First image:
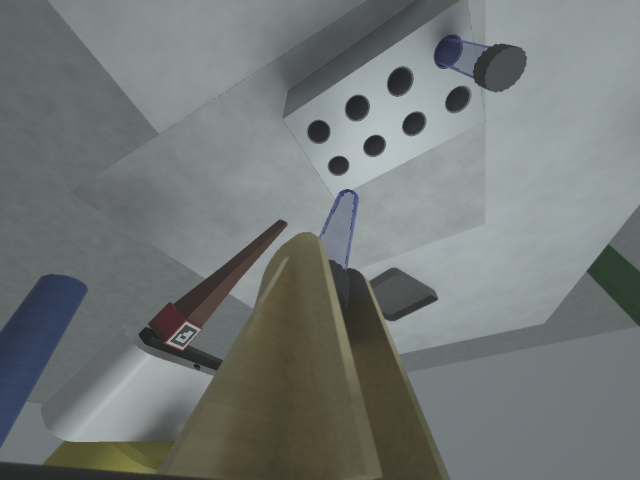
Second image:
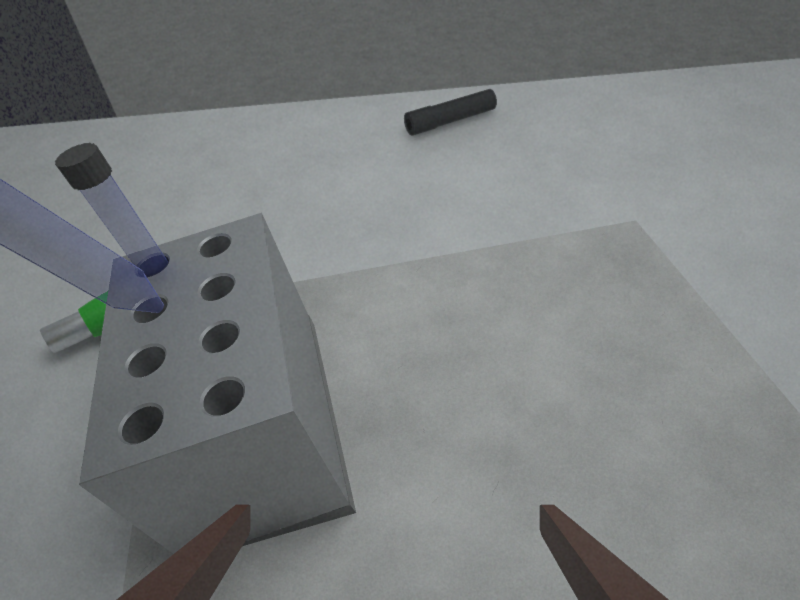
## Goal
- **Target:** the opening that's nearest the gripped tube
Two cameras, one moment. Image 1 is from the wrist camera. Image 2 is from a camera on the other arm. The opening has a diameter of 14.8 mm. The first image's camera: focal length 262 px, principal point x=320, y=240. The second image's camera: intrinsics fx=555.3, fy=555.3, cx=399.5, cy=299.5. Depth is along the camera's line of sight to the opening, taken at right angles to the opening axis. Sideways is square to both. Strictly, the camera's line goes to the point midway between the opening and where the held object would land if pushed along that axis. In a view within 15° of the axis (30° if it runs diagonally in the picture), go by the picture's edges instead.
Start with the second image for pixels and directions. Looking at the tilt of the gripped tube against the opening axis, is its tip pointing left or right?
Right

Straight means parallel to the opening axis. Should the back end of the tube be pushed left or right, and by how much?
Right, 20°

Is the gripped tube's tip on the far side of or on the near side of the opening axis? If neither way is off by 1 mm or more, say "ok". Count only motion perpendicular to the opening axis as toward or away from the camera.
Far side

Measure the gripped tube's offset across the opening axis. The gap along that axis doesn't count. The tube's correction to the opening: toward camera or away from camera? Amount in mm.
Toward camera, 3.2 mm.

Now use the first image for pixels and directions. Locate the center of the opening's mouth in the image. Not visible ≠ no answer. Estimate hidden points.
x=338, y=166

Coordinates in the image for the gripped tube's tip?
x=349, y=194

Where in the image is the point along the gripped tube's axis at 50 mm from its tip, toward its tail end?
x=340, y=224

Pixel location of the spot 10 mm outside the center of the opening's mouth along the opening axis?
x=339, y=172

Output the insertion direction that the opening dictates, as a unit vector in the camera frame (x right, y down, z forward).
[-0.04, -0.66, 0.75]

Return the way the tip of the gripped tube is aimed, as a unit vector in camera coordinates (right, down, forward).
[0.18, -0.43, 0.89]

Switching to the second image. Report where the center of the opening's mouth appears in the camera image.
x=222, y=395

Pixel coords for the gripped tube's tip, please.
x=159, y=308

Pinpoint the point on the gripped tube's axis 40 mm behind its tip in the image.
x=31, y=230

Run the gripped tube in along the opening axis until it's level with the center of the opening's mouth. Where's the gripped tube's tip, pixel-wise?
x=219, y=389

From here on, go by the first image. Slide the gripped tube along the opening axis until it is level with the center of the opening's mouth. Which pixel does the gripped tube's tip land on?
x=341, y=163
